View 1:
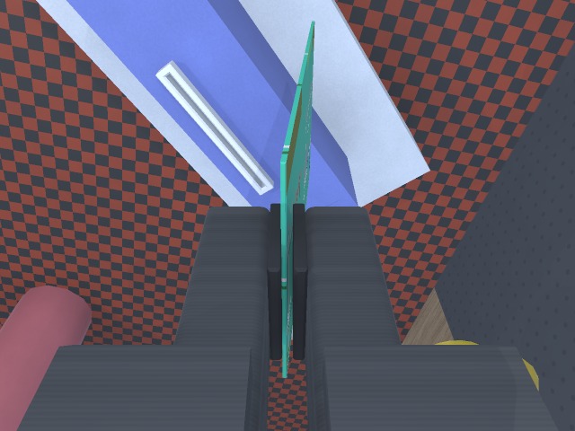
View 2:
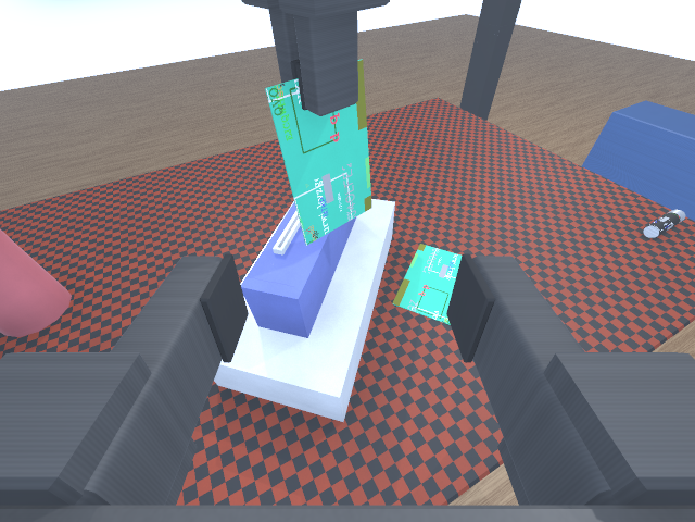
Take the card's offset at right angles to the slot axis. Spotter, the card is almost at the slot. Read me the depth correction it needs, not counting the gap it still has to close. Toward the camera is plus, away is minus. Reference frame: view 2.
-20.9 mm

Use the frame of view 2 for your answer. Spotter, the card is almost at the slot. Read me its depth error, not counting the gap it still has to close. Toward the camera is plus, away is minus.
+20.9 mm

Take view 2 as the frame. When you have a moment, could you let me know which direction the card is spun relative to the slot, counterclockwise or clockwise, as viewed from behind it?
Clockwise

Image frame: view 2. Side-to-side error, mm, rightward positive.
29.6 mm

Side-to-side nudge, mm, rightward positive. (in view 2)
-29.6 mm

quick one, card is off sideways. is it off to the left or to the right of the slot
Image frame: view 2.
to the right

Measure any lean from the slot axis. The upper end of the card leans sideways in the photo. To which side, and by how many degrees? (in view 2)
Left, 3.3°

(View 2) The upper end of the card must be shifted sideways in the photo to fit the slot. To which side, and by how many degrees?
Right, 3.3°

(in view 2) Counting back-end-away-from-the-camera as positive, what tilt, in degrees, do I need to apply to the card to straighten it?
-4.6 degrees

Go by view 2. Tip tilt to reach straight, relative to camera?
4.6° away from the camera.
